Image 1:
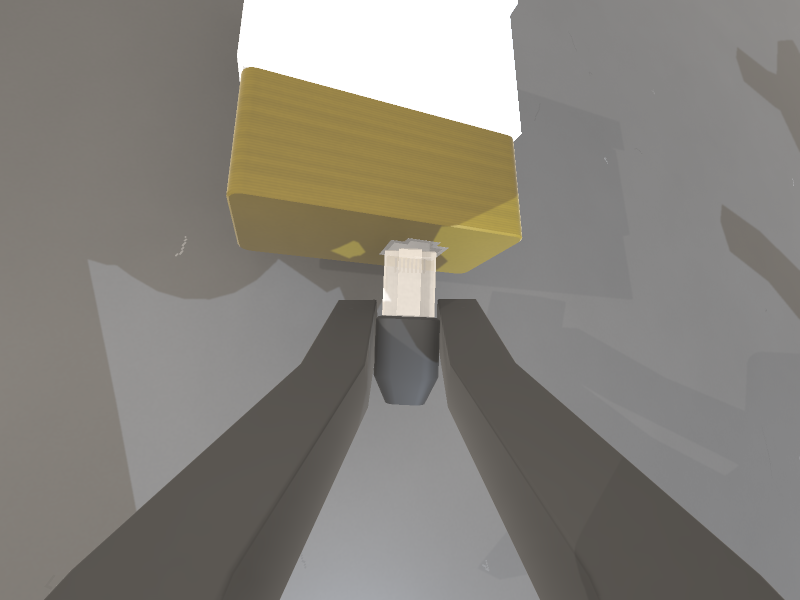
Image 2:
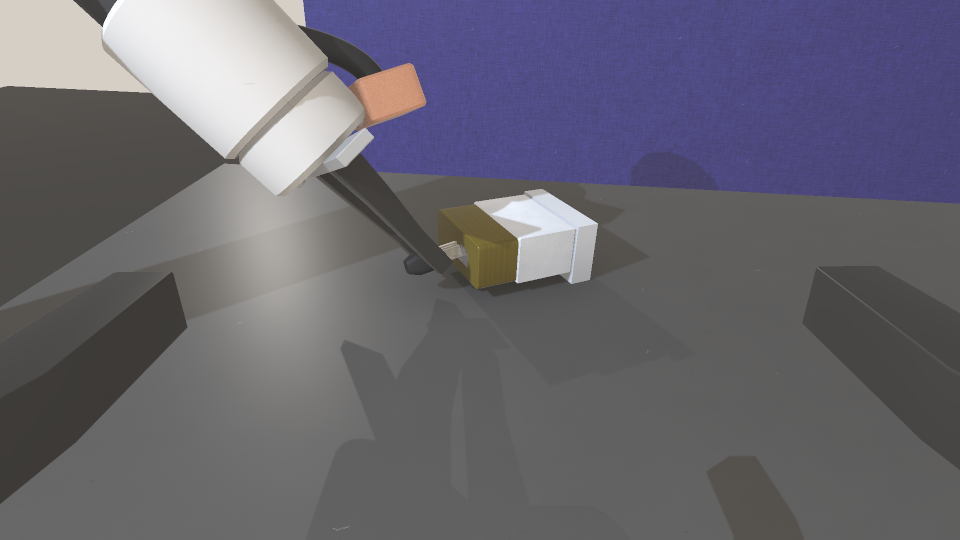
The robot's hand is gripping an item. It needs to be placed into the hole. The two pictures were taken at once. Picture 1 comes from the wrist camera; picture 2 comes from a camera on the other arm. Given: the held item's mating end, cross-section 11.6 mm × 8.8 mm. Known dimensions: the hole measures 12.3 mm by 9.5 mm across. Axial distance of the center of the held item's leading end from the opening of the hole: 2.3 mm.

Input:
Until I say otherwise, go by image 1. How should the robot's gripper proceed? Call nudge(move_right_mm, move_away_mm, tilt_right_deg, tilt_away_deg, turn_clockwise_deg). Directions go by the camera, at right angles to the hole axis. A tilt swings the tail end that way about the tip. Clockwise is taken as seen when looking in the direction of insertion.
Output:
nudge(0.6, 4.2, 3, -8, 21)

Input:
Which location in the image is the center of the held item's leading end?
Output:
(410, 253)

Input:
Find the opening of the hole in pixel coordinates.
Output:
(413, 251)

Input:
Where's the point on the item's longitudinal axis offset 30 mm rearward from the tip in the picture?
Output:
(405, 383)

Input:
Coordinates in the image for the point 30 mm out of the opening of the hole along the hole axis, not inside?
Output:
(414, 374)

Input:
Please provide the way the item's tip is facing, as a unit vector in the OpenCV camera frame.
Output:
[0.04, -1.00, 0.09]

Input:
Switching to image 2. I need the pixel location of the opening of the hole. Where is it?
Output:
(462, 255)

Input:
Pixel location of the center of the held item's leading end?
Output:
(458, 249)

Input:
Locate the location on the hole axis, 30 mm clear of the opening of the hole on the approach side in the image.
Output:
(416, 264)

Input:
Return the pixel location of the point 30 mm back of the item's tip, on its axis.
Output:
(412, 265)

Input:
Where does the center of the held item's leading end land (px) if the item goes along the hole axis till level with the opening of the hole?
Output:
(461, 249)

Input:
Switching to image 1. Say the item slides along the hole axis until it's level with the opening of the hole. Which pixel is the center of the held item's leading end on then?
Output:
(410, 244)
